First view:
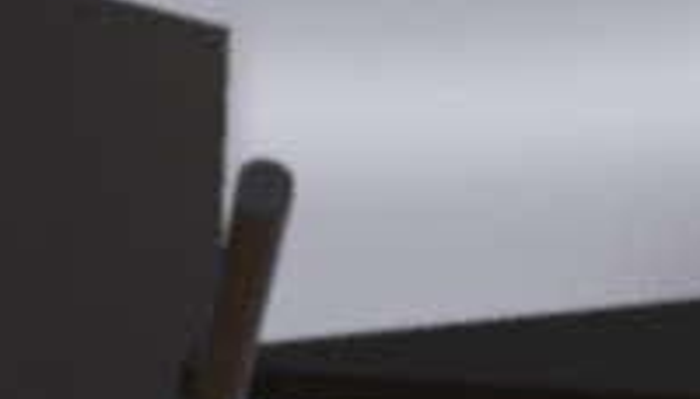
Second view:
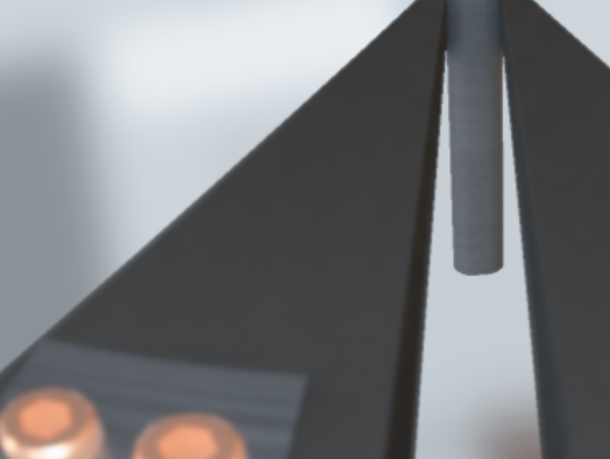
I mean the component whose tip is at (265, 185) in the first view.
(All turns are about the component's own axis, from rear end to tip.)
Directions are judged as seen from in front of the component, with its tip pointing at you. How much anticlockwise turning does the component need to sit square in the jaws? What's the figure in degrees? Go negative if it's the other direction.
5.4
